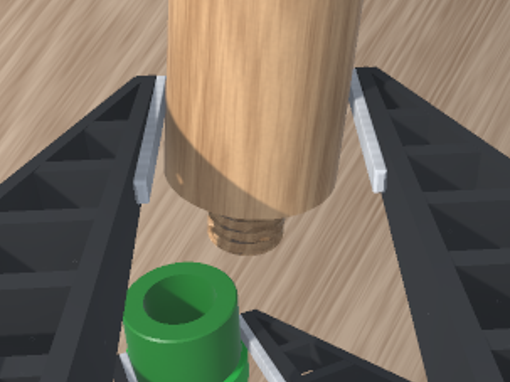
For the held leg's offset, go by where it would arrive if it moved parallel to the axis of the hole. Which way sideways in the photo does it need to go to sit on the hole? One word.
left
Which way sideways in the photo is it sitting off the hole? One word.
right
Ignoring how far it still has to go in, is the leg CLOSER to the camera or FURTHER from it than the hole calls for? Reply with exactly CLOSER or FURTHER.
CLOSER
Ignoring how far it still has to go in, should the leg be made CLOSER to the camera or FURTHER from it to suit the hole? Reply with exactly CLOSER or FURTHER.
FURTHER
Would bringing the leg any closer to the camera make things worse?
Yes
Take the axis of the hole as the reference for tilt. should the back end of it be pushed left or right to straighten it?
left
